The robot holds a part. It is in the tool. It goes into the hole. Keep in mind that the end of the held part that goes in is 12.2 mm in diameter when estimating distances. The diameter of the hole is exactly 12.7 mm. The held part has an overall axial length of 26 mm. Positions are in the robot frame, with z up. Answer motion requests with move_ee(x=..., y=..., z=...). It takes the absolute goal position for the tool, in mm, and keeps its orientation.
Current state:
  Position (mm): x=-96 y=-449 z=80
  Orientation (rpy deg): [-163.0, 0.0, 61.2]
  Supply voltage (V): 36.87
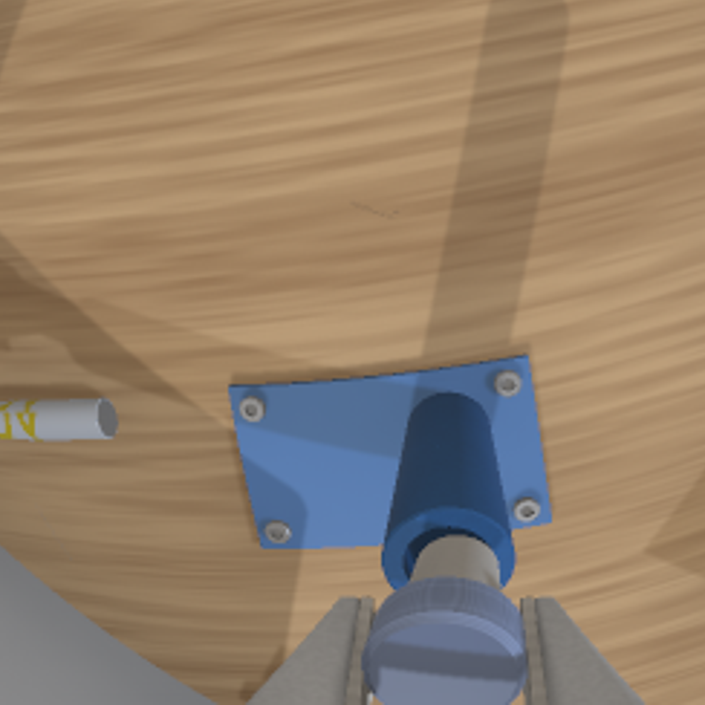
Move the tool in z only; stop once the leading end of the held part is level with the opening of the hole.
move_ee(x=-96, y=-449, z=77)
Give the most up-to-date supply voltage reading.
36.87 V
